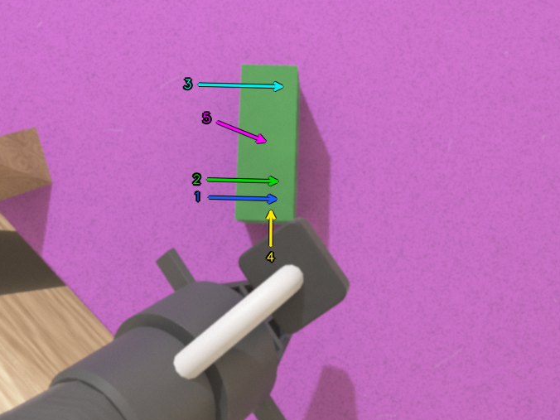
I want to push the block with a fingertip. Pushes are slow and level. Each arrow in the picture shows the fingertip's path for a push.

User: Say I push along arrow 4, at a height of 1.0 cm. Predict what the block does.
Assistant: It slides along with almost no turn.
